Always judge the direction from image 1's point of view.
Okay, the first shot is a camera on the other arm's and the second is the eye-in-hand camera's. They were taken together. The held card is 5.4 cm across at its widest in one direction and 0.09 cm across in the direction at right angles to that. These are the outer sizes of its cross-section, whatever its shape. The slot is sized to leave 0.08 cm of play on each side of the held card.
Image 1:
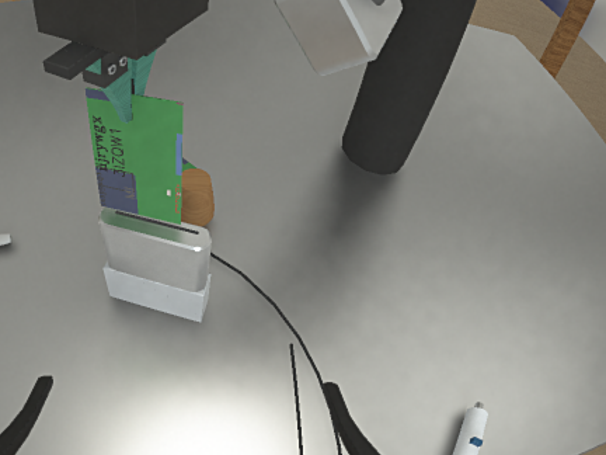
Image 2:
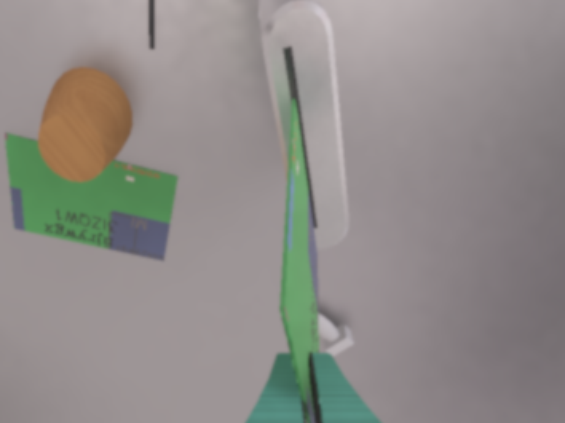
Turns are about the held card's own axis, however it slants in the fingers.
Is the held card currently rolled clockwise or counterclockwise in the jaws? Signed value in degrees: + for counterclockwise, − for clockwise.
14
